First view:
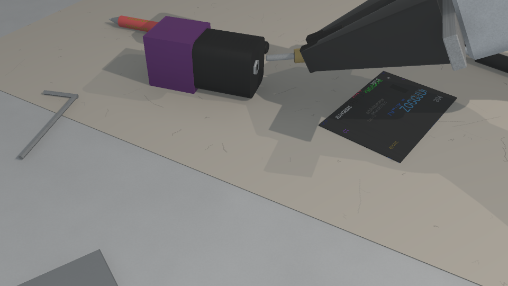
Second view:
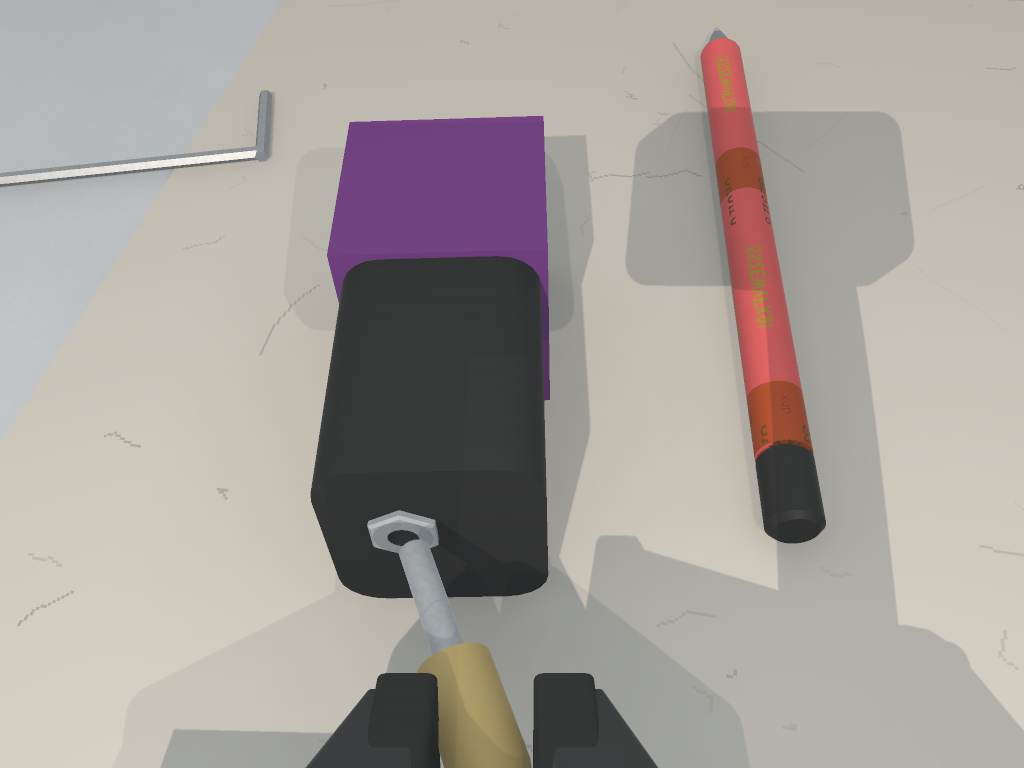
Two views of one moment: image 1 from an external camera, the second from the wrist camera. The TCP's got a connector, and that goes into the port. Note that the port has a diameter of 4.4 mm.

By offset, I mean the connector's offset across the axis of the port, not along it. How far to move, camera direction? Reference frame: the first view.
1.1 mm away from the camera.
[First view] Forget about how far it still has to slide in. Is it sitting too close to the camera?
Yes
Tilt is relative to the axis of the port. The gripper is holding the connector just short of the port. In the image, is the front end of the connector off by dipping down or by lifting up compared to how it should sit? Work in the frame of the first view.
down
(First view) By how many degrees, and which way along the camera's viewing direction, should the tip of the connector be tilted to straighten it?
15.0° away from the camera
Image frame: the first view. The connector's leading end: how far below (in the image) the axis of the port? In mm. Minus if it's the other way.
-6.6
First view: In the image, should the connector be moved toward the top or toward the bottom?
Bottom
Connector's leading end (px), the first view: (266, 58)
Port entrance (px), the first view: (257, 67)
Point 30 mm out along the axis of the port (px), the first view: (302, 75)
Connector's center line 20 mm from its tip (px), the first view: (297, 55)
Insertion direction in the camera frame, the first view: [-0.95, -0.20, 0.24]
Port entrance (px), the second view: (403, 538)
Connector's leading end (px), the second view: (412, 546)
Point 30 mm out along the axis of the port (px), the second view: (385, 759)
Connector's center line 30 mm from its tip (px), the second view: (486, 760)
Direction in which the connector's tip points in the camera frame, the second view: [-0.33, -0.67, 0.66]
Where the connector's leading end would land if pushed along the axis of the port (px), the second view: (415, 513)
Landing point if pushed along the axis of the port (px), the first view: (258, 56)
